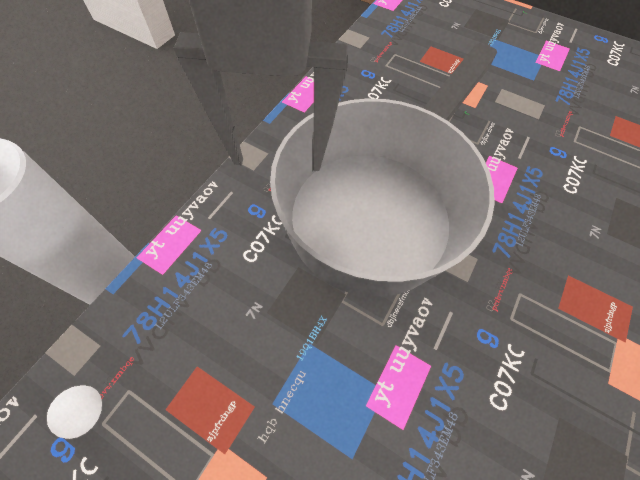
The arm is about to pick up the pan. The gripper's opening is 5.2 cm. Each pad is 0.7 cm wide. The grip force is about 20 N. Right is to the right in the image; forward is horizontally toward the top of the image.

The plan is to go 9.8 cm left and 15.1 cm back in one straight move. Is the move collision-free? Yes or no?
Yes
